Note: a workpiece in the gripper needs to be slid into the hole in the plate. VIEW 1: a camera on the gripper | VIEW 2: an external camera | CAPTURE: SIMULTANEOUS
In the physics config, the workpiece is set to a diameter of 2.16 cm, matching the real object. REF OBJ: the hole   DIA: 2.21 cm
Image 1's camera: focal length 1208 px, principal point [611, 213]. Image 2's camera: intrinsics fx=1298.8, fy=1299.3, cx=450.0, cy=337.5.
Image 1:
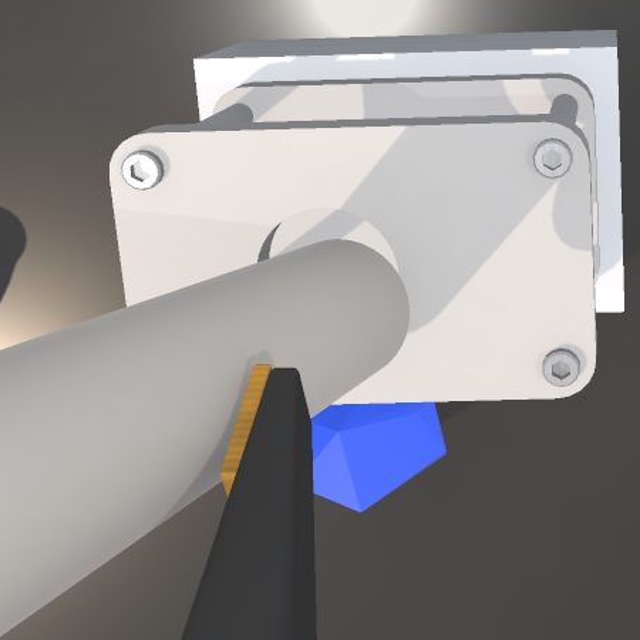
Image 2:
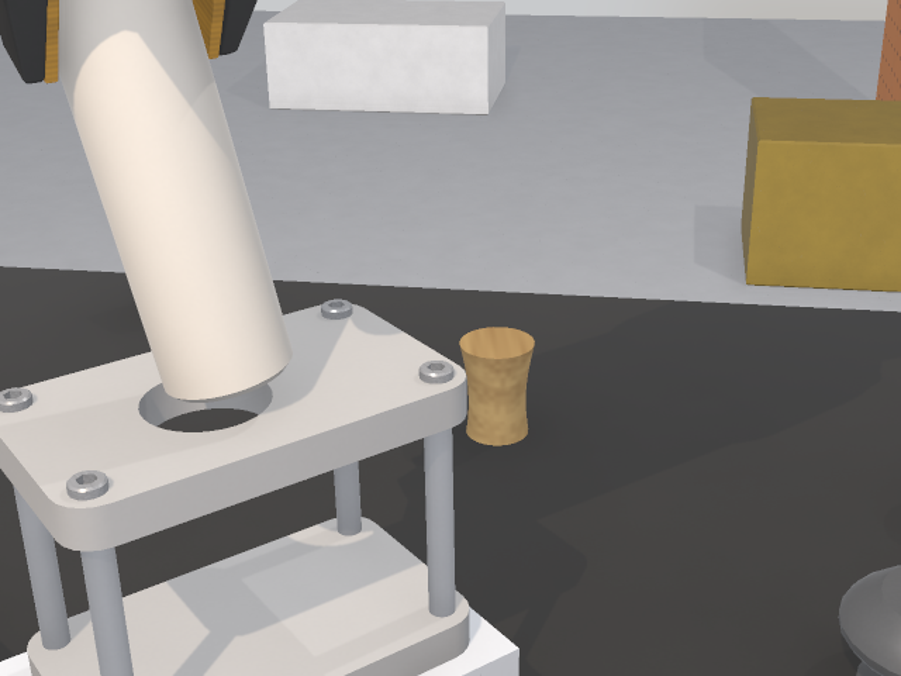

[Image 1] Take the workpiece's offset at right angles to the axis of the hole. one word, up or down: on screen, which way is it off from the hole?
down
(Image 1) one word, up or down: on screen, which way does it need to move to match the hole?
up
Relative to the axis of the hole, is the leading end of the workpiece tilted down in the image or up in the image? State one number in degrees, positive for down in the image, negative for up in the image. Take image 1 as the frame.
8
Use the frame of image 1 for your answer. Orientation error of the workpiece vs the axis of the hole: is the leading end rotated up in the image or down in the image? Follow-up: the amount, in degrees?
8° down
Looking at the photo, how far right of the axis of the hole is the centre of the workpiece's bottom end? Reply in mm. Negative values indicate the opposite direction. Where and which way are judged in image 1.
3.4
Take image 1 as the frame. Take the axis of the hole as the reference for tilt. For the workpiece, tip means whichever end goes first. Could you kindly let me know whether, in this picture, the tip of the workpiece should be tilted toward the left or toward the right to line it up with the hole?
The tip should be tilted toward the left.
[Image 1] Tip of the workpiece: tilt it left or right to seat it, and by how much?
Left by 8°
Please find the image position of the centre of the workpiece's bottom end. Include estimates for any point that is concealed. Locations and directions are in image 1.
[343, 308]
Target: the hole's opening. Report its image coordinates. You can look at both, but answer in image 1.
[327, 276]
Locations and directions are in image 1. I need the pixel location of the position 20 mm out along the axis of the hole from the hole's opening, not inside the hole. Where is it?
[294, 319]
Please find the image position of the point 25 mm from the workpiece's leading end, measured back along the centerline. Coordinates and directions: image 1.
[274, 343]
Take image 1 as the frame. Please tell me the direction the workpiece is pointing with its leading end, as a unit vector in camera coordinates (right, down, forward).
[0.15, -0.11, 0.98]
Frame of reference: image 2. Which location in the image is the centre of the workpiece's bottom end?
[230, 375]
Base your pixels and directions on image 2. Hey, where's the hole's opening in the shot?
[206, 400]
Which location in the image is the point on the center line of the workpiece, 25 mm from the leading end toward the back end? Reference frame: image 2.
[186, 232]
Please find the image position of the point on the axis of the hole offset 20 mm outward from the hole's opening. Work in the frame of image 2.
[194, 288]
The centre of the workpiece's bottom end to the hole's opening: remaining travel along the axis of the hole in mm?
5.1 mm
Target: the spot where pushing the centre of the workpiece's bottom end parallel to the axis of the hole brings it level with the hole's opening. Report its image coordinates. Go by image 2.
[233, 402]
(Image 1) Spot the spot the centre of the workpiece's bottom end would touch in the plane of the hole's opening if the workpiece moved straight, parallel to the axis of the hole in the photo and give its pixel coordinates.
[350, 298]
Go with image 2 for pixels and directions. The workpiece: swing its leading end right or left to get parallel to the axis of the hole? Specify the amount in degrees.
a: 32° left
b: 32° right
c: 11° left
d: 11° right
c
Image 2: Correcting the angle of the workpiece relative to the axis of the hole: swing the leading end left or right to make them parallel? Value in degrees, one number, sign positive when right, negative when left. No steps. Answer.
-11
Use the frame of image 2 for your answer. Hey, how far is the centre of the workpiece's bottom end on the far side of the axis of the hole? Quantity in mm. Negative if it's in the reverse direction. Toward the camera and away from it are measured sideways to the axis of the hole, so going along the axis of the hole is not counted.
-2.0
